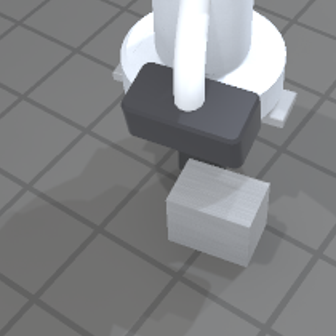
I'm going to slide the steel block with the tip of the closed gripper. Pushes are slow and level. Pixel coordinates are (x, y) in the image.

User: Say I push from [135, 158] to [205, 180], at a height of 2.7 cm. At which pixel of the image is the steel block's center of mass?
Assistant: [217, 212]

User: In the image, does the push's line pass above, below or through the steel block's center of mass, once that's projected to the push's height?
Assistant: Above it

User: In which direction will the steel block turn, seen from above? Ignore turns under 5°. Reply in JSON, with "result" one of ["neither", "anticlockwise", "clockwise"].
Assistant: {"result": "clockwise"}
